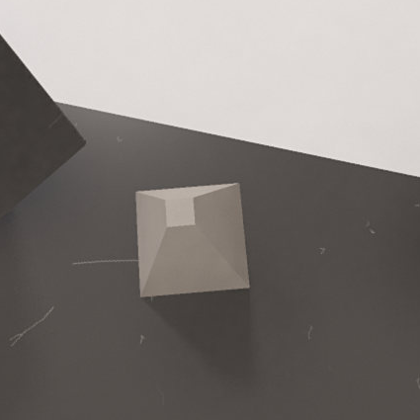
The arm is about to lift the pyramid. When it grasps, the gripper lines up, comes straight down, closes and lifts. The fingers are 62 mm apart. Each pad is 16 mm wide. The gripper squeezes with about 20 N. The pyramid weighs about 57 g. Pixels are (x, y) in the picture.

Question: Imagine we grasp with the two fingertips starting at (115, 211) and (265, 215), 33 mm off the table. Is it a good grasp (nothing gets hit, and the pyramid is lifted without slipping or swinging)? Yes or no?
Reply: Yes
